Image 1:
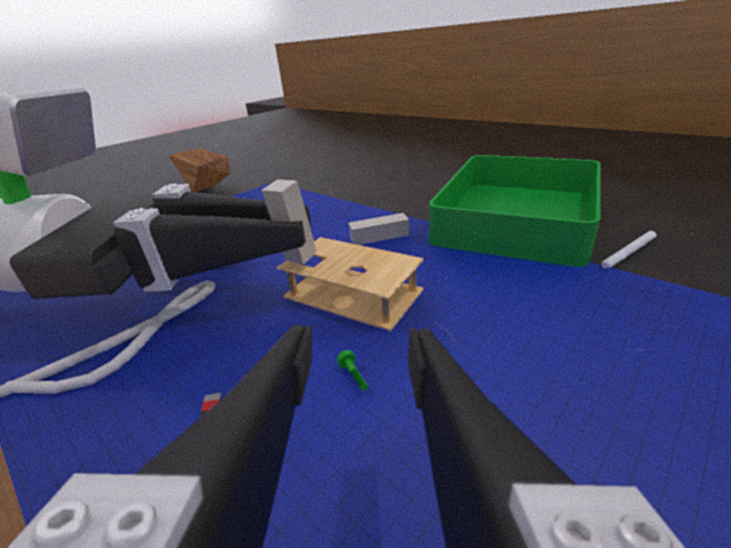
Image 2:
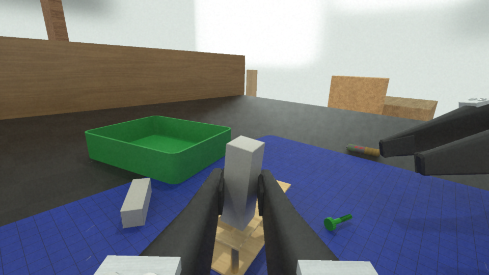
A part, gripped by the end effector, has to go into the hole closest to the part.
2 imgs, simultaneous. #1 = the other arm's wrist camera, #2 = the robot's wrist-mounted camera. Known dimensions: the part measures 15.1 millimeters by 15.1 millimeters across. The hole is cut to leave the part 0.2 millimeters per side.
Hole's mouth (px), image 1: (311, 260)
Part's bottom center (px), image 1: (301, 256)
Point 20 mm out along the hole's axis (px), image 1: (307, 233)
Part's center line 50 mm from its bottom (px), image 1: (279, 185)
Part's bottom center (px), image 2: (237, 218)
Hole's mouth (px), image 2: (229, 221)
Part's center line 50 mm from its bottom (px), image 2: (246, 143)
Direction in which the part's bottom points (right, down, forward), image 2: [-0.10, 0.92, 0.38]
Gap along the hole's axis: 6 mm
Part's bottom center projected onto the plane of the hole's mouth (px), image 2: (237, 227)
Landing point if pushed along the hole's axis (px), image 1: (302, 264)

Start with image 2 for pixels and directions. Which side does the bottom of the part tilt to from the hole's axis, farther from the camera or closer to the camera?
Farther

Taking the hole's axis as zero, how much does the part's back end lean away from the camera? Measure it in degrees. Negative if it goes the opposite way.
-5

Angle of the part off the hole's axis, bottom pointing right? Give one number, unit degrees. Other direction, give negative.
-4

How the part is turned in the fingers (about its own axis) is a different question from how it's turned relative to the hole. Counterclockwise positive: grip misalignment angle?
-28°

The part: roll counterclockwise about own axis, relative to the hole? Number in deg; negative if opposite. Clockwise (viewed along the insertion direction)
2

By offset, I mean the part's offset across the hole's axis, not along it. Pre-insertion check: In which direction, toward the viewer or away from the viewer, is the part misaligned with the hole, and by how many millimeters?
Toward the viewer, 6 mm

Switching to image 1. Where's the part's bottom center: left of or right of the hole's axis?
Left

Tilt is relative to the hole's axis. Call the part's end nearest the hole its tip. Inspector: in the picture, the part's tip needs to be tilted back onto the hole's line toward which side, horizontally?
Left

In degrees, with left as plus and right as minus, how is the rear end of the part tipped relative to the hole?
+5°

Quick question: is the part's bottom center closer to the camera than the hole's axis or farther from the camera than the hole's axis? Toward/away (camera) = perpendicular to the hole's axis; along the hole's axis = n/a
Closer

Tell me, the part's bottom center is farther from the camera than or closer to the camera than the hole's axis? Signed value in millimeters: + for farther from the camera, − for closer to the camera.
-4
